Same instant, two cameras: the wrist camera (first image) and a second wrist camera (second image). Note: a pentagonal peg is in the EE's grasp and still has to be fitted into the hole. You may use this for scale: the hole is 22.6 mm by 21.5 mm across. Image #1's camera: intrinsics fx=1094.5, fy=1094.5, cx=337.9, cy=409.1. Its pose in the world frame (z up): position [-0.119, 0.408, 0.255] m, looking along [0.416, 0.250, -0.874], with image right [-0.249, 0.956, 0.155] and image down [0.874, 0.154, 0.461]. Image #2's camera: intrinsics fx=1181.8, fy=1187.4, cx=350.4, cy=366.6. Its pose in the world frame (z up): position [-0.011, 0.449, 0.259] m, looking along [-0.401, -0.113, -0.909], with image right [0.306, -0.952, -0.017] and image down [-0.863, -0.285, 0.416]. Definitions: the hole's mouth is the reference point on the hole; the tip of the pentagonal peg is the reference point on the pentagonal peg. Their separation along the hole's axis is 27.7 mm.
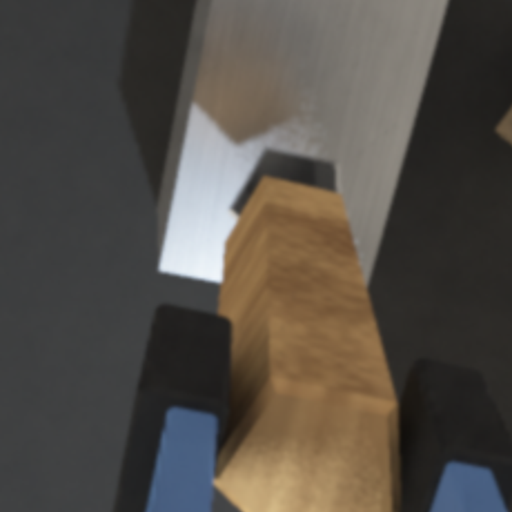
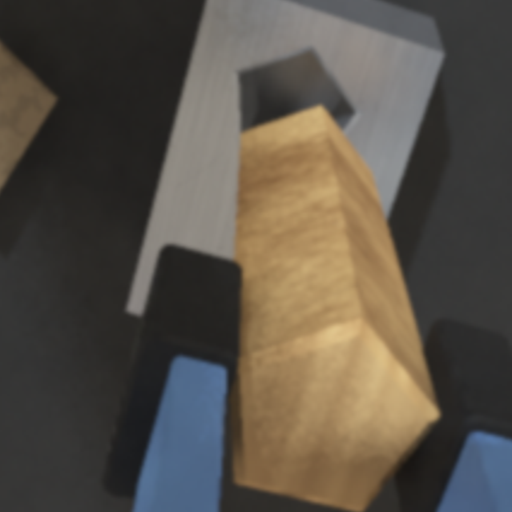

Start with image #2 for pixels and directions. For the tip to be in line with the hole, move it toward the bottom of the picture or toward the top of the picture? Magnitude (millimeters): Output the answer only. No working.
Up, 3.3 mm
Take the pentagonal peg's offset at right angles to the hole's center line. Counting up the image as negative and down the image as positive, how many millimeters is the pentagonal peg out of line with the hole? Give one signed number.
+3.3 mm
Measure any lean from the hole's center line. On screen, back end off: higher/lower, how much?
Lower, 2°
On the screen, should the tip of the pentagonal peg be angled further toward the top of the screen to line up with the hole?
No
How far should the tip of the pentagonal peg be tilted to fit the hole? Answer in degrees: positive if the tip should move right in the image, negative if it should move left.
+5°
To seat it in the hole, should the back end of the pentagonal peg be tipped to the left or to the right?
left
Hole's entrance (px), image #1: [290, 204]
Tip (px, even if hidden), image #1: [290, 234]
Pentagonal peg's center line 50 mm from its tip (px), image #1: [300, 344]
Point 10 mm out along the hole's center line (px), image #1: [296, 219]
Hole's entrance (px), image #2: [291, 113]
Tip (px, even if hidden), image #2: [300, 171]
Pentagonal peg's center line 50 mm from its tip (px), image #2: [312, 289]
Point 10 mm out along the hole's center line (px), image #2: [288, 126]
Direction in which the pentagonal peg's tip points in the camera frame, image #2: [-0.07, -0.44, 0.89]
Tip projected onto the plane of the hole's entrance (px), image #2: [308, 131]
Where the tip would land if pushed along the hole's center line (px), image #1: [274, 190]
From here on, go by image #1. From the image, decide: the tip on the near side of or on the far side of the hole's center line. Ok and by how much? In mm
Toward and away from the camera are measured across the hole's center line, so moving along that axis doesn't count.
Near side, 4.0 mm
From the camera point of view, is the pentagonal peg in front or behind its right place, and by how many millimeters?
In front, 4.0 mm
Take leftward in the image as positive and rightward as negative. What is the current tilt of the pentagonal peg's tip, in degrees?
-4°
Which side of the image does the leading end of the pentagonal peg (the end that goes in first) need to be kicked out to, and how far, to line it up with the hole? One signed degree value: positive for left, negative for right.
4°
